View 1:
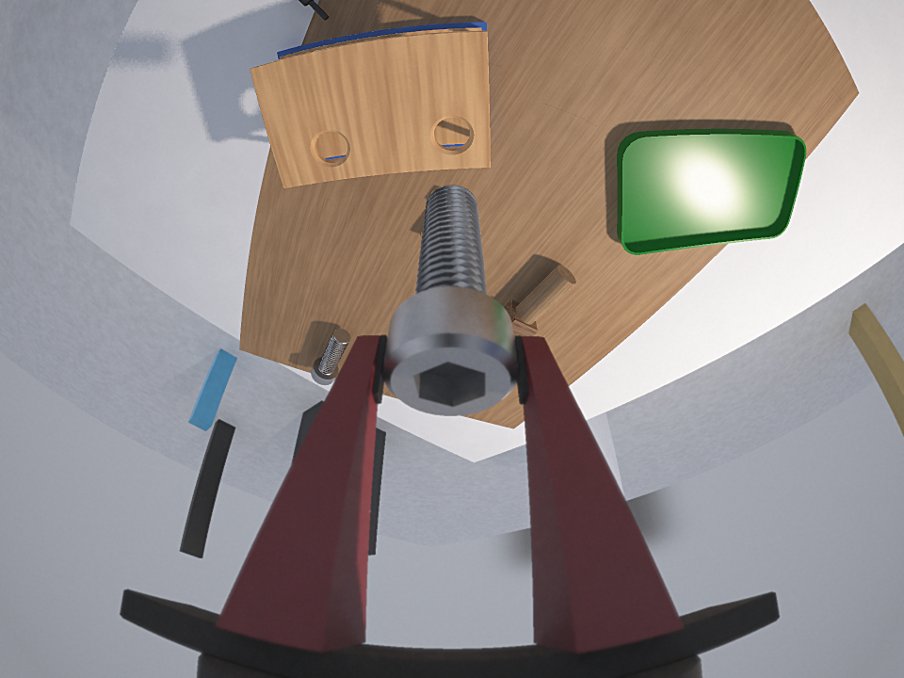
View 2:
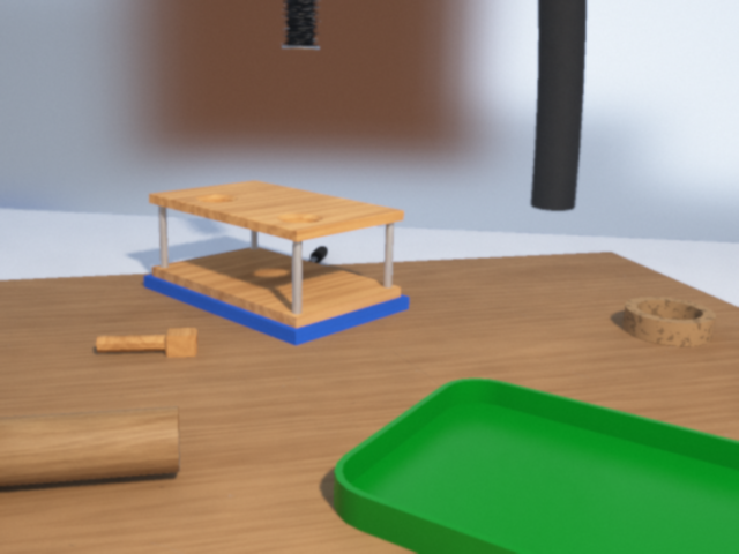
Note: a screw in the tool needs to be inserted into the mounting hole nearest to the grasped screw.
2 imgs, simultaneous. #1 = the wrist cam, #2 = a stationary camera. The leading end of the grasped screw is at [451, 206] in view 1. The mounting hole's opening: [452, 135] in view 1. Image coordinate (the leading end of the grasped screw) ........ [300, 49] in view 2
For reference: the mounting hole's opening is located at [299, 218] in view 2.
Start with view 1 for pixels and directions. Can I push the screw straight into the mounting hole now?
Yes. It's lined up and straight, so slide it straight in.
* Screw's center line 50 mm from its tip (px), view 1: [451, 293]
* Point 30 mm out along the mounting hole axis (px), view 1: [451, 153]
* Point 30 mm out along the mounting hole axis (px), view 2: [300, 161]
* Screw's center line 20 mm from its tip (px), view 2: [301, 7]
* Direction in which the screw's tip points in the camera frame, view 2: [-0.03, 0.96, 0.27]
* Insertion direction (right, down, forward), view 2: [-0.03, 0.96, 0.27]
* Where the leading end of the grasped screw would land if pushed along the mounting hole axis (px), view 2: [299, 218]
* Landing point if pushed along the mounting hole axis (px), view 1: [451, 135]

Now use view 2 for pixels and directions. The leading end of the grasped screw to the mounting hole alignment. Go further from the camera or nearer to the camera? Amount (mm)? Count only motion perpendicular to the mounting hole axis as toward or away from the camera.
0.0 mm

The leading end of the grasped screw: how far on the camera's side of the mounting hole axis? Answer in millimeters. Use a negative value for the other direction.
0.0
